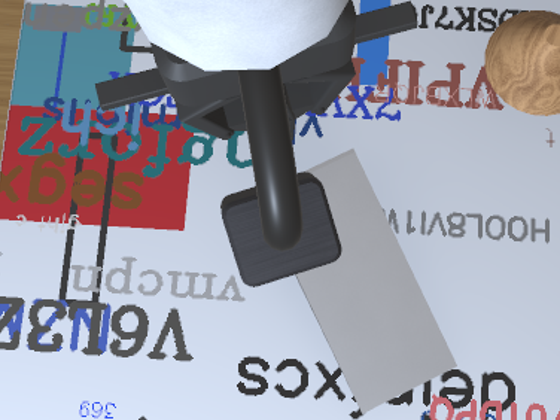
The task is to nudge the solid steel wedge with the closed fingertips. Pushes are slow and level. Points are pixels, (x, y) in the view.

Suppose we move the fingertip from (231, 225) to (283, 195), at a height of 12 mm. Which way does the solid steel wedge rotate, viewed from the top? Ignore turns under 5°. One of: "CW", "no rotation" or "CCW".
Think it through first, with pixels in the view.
In the view, it goes mostly right.
The center of mass is at (343, 254).
The push's line passes above the center of mass.
Pushing right, above the center of mass, turns it clockwise.
Answer: CW
